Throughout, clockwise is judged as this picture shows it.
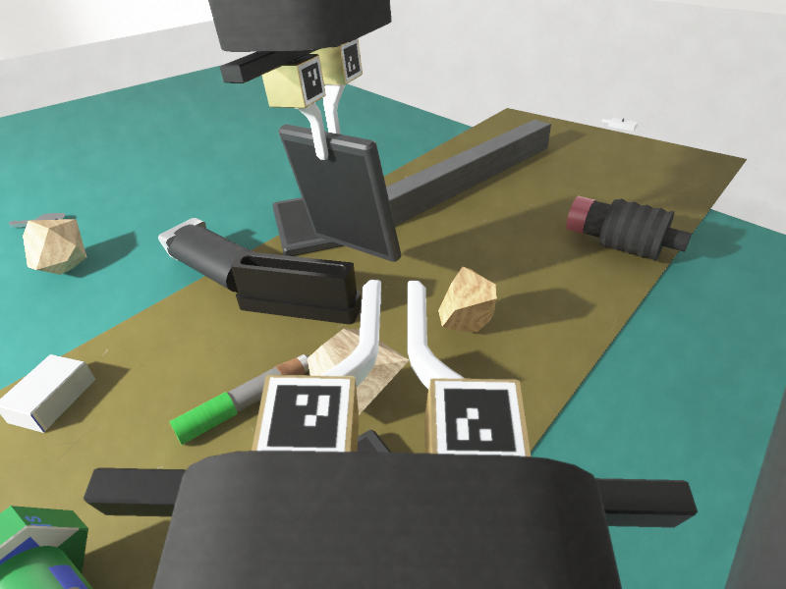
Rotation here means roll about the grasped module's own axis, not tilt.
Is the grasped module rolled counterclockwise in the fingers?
No
